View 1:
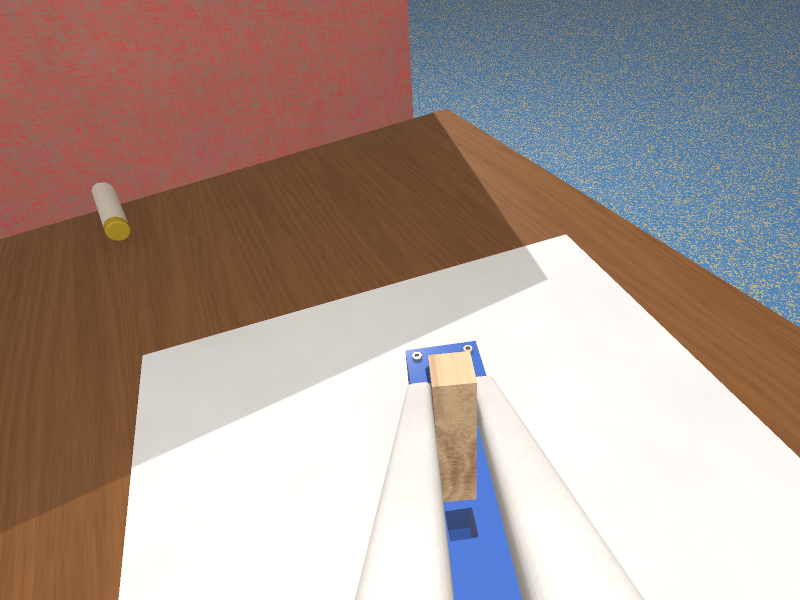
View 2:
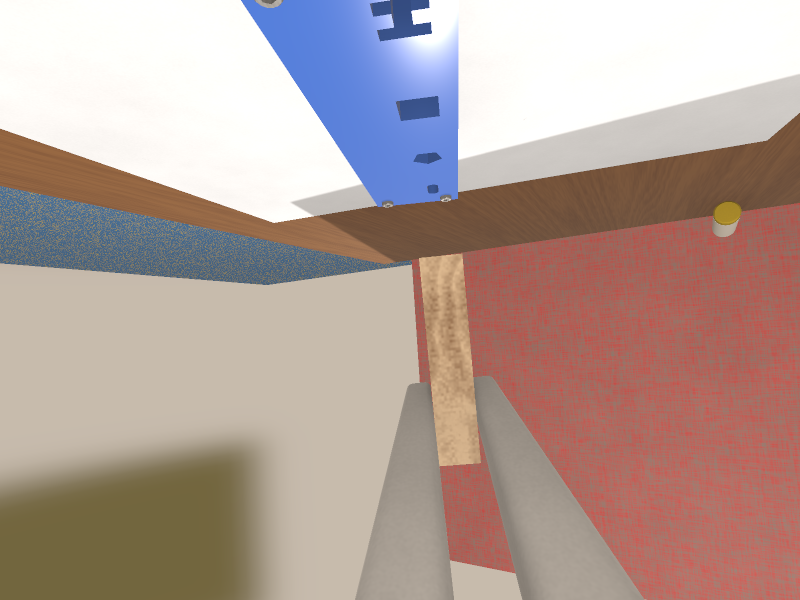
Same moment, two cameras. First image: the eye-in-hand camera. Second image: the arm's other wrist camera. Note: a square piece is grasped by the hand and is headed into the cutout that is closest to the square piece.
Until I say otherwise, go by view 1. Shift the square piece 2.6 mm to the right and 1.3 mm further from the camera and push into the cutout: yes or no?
No. Swing the square piece's rear end 3° to the right and 7° nearer to the camera, pivoting on its tip. Twist it 4° anticlockwise, as seen from its rear end. Then make that move, and slide it straight in.
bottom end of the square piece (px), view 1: [456, 484]
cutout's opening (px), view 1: [461, 524]
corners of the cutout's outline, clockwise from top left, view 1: [444, 511], [471, 507], [478, 537], [450, 541]
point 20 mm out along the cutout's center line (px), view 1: [463, 505]
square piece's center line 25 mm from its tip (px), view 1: [454, 438]
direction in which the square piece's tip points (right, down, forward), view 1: [0.10, 0.79, 0.61]
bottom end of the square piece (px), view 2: [439, 256]
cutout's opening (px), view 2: [418, 109]
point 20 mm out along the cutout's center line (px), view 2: [423, 181]
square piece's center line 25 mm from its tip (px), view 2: [448, 350]
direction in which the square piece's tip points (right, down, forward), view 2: [-0.10, -0.99, -0.07]
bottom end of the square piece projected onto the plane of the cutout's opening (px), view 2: [428, 106]
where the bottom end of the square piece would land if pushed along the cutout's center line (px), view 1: [454, 526]

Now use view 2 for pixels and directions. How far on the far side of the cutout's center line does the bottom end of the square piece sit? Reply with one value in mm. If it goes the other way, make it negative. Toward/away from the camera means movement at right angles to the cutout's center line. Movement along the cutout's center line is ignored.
-0.6

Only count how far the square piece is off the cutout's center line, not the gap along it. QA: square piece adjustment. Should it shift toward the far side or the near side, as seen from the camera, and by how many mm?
Far side, 0.6 mm

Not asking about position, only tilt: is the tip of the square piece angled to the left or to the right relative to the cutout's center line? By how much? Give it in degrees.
1° left

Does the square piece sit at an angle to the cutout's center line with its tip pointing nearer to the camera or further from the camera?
nearer

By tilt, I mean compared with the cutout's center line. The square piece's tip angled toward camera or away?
toward
